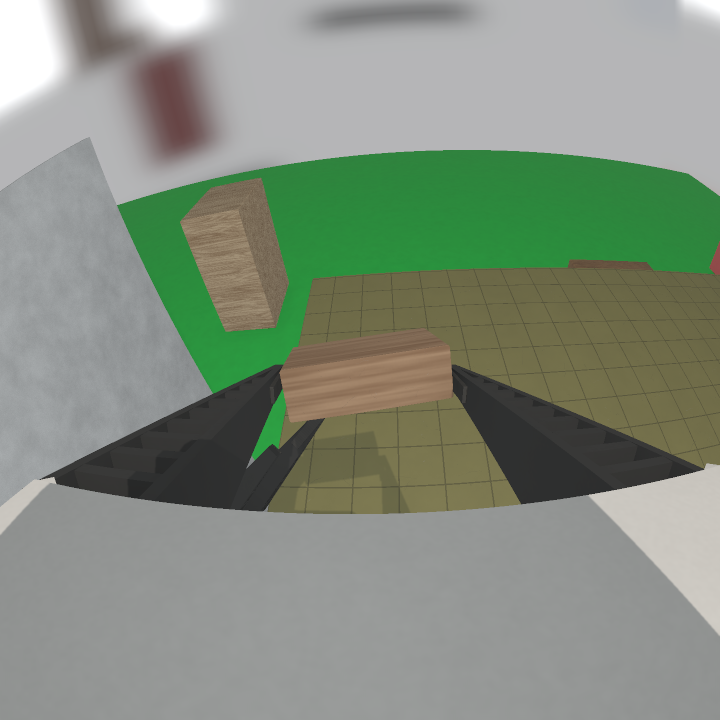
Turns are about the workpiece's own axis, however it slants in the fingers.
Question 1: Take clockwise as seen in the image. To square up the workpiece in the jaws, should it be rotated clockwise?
yes
